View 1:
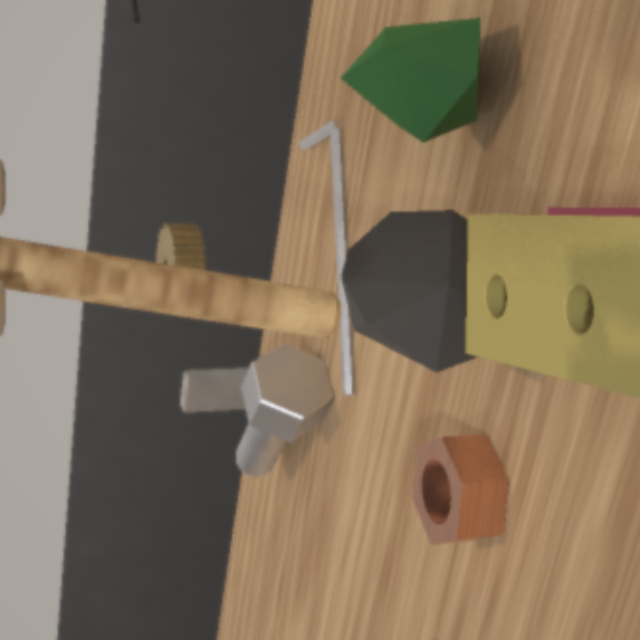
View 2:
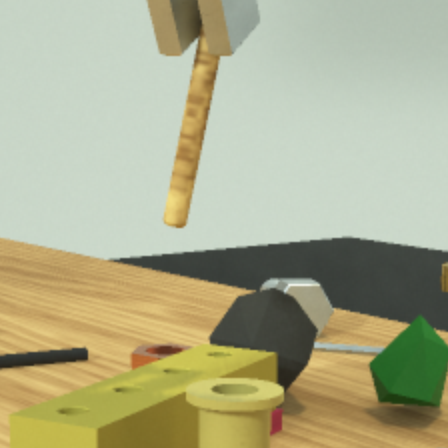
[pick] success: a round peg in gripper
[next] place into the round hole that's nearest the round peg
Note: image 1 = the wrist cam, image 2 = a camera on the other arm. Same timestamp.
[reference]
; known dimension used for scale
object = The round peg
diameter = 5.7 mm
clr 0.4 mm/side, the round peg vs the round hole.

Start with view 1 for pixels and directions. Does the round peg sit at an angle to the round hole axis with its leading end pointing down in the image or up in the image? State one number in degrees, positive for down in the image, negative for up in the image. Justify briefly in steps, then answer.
Leading end at (336,316)
30 mm back along its center line: (88,276)
If it were straight, that would be at (87,322)
The difference has a component of 46.2 px up in the image
At about 8.82 px/mm, that's 46.2 / 8.82 = 5.2 mm
Its back end leans asin(5.2 / 30) = 10° that way, so its leading end points down in the image
=> 10
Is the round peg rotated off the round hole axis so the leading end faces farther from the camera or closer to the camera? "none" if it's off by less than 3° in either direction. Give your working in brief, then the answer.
If it were straight, the round peg would be seen about 68° from end-on
It's seen about 74° from end-on
Its back end leans 74 - 68 = 6° farther from the camera, so its leading end points closer to the camera
=> closer
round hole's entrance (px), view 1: (578,309)
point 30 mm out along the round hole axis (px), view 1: (375,314)
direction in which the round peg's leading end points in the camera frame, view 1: [0.95, 0.17, 0.26]
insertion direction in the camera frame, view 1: [0.93, 0.00, 0.37]
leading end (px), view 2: (173,226)
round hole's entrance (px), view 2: (176,370)
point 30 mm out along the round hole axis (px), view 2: (176,249)
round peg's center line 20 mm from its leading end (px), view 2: (190,142)
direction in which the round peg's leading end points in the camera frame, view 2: [-0.21, 0.95, 0.24]
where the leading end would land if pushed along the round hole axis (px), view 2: (174,371)
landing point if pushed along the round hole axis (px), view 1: (583,310)
